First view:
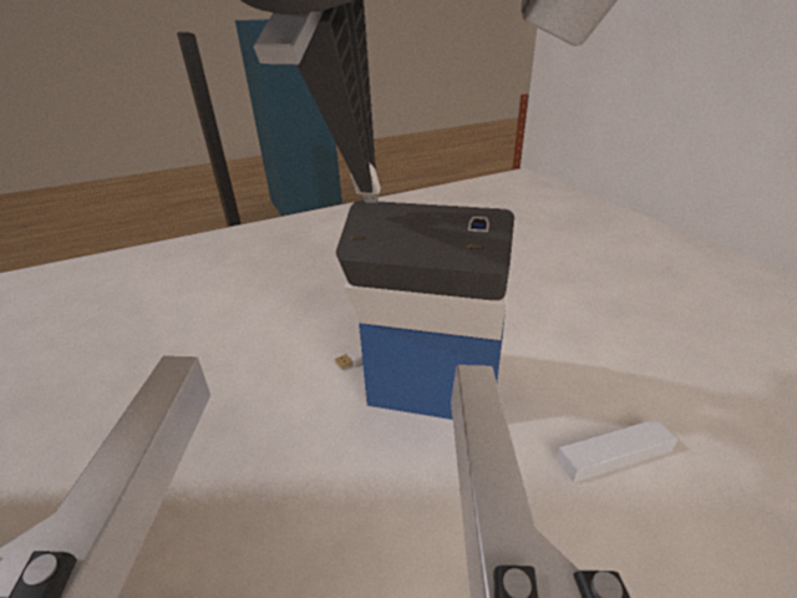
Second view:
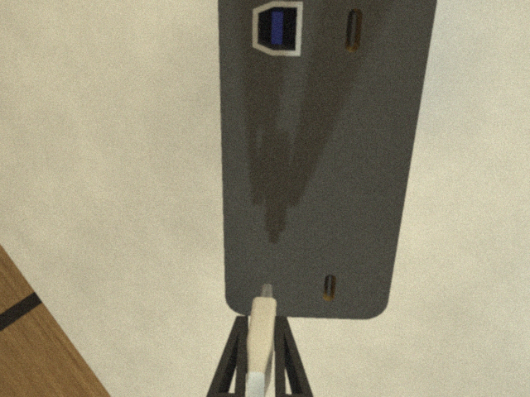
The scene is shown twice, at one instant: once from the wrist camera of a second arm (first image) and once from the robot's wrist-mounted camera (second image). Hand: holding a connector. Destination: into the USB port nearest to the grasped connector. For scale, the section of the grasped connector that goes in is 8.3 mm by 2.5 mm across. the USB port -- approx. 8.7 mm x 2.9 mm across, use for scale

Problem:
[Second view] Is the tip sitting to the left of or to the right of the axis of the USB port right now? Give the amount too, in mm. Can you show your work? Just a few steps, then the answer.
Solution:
Tip at [267, 296], USB port at [329, 288]
Gap along the axis ≈ 12.8 mm
Pushed straight in, it lands at [268, 264]
Its miss has a component of 60.0 px to the left
Scale that way ≈ 3.81 px/mm
Offset = 60.0 / 3.81 = 15.7 mm
Answer: Left, 15.7 mm
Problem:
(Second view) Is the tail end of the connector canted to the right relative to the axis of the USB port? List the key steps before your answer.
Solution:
Tip at [267, 296]
20 mm back along its center line: [258, 362]
If it were straight, that would be at [264, 358]
The difference has a component of 5.8 px to the left
At about 4.87 px/mm, that's 5.8 / 4.87 = 1.2 mm
Its tail end leans asin(1.2 / 20) = 3° that way, so its tip points to the right
Answer: No
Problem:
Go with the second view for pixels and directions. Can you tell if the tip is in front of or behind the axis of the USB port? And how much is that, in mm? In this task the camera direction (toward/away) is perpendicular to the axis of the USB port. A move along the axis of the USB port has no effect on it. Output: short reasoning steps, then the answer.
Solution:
The second view: tip at [267, 296], USB port at [329, 288]
The first view: tip at [371, 200], USB port at [357, 237]
Let g be the gap along the axis, d the offset away from the second view's camera, and s the offset to the right in the second view
s ≈ -15.7 mm
In the second view it looks 0.4 mm out along the axis: 0.61 g + 0.79 d + 0.07 s = 0.4
In the first view it looks 13.9 mm across the axis (right is positive): -0.91 d - 0.41 s = 13.9
Solving: g = 13.1 mm, d = -8.2 mm
Answer: In front, 8.2 mm
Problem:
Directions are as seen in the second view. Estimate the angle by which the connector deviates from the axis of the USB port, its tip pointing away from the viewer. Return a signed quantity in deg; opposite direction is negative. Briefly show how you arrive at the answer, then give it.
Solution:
If it were straight, the connector would be seen about 39° from end-on
It's seen about 42° from end-on
Its tail end leans 42 - 39 = 3° away from the viewer, so its tip points toward the viewer
Answer: -3
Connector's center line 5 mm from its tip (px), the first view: [369, 194]
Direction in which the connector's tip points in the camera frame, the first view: [0.18, 0.56, 0.81]
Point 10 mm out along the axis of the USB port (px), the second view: [332, 313]
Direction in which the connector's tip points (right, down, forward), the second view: [0.09, -0.52, 0.85]
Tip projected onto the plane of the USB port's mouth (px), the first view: [375, 216]
